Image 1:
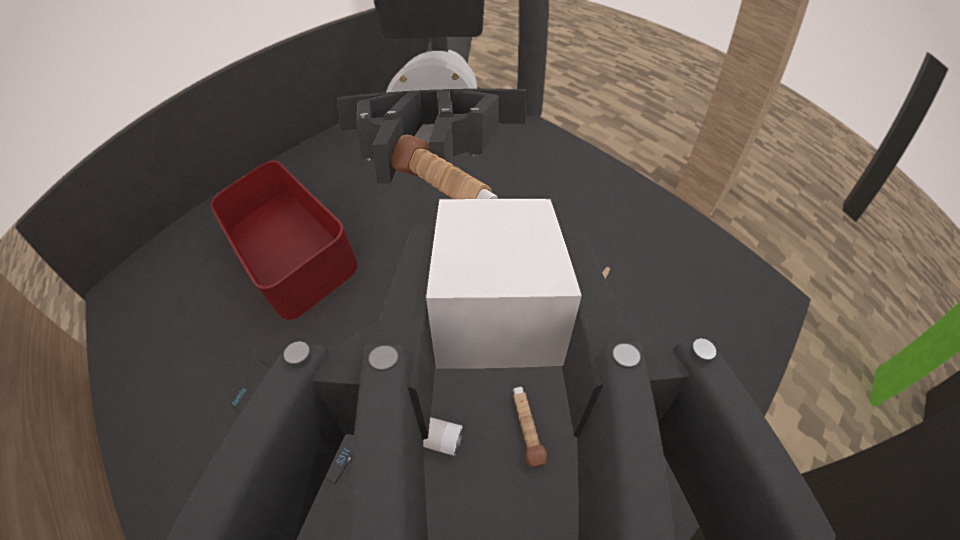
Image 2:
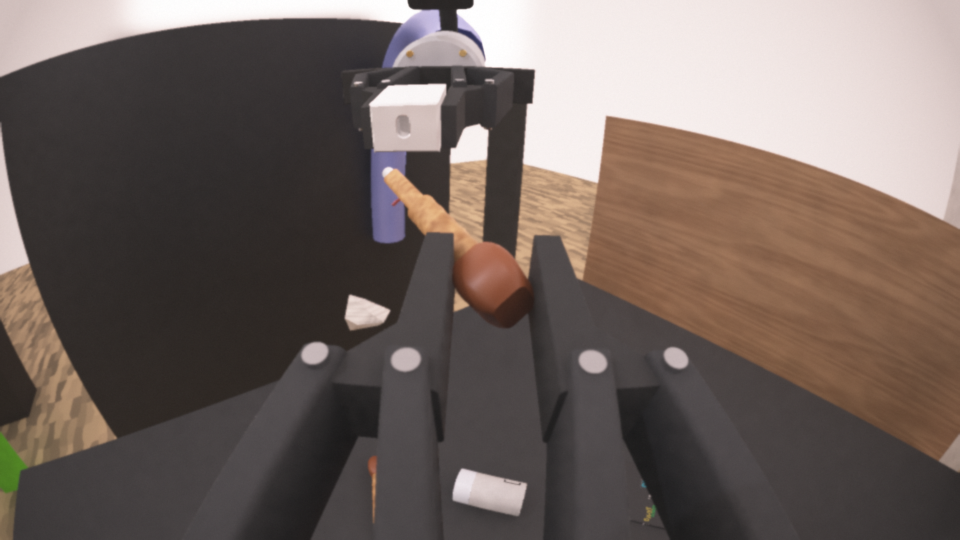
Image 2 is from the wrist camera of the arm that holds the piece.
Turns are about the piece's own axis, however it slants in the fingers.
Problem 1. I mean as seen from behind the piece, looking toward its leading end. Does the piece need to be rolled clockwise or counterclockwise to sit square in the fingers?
Clockwise
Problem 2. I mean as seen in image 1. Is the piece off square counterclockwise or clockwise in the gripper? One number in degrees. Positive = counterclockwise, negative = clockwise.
-30
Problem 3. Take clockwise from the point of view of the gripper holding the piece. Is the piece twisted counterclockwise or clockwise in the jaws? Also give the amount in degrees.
Counterclockwise, 30 degrees
